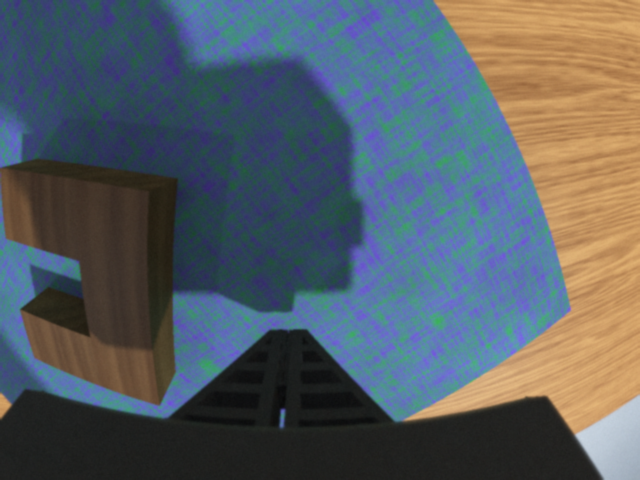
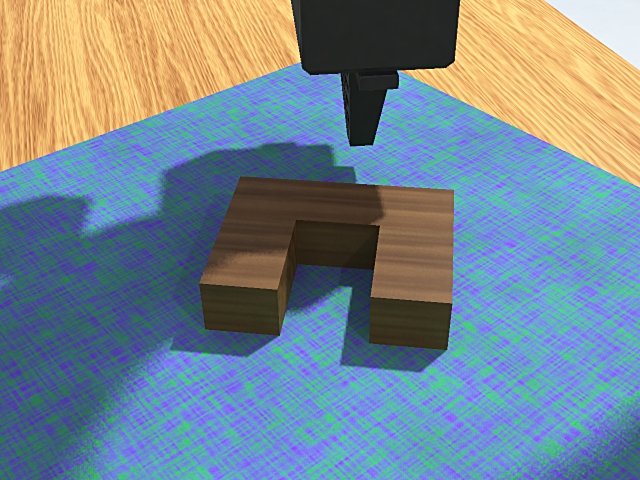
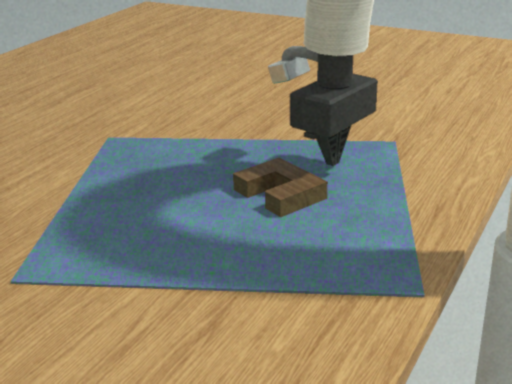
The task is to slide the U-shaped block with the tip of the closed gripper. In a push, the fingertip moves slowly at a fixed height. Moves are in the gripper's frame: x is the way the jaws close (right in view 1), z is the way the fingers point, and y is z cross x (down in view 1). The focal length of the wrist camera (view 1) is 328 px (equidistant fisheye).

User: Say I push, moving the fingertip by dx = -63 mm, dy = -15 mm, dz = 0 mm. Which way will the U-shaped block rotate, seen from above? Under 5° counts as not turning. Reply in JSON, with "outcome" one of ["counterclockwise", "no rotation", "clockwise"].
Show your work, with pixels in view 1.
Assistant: The push goes from (289, 341) to (116, 301).
In view 1, it goes mostly left.
The center of mass is at (93, 286). Projected to the push's height, it's at (87, 291).
The push's line passes through the center of mass.
Pushing left, through the center of mass, slides it with almost no turn.
Answer: {"outcome": "no rotation"}

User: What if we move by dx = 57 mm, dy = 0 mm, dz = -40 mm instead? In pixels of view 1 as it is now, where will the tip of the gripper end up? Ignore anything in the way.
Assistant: (495, 413)

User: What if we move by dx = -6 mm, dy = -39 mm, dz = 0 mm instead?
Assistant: (259, 232)
